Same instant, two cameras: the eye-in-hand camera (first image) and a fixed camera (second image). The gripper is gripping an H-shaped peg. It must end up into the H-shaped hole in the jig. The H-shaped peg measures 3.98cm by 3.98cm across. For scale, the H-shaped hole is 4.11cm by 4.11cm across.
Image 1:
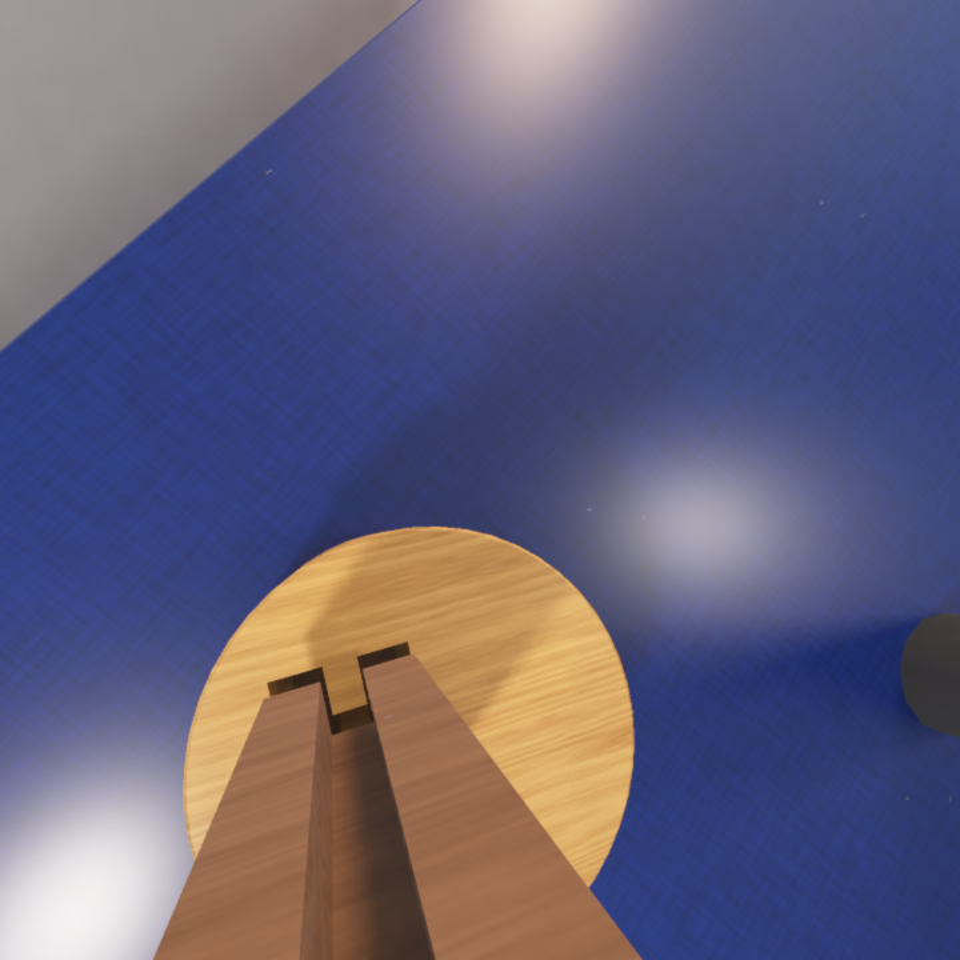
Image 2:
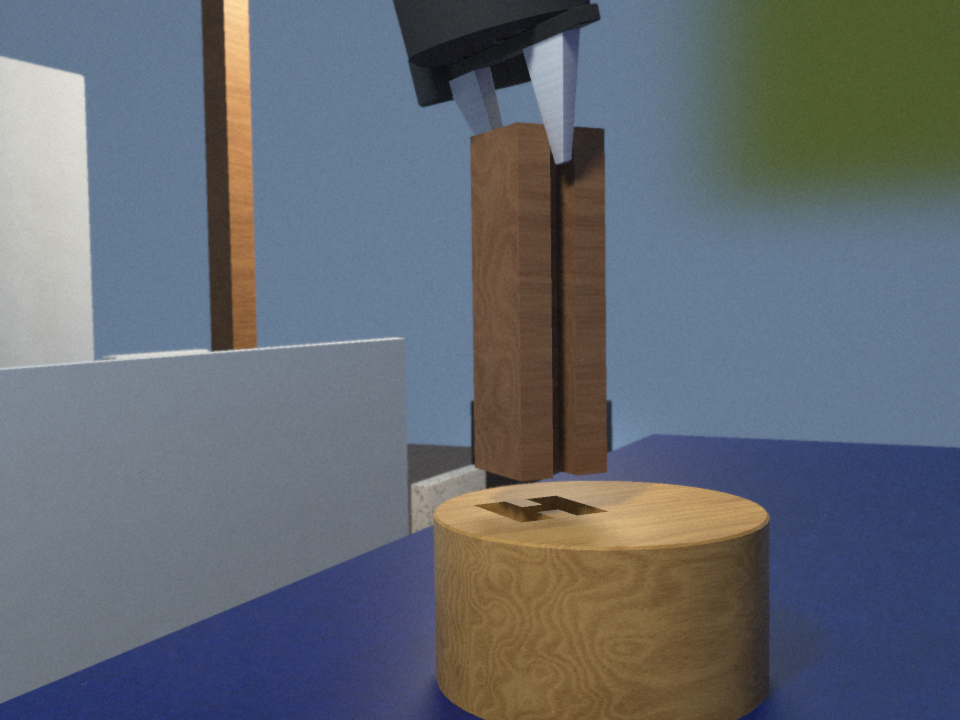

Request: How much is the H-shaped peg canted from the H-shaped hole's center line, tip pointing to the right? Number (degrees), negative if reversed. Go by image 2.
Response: 0.0
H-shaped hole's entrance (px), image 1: (355, 730)
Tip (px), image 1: (357, 749)
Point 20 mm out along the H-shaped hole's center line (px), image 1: (358, 755)
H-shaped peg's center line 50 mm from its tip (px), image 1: (370, 846)
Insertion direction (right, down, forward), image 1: [-0.25, 0.10, 0.96]
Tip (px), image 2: (539, 470)
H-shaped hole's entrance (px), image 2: (539, 508)
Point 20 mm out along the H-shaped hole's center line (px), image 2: (539, 460)
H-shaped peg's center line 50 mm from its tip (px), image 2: (538, 349)
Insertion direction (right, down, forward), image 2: [0.01, 1.00, 0.06]
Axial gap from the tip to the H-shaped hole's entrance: 16.0 mm
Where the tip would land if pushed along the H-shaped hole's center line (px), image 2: (540, 508)
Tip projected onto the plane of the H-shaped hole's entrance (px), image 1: (355, 730)
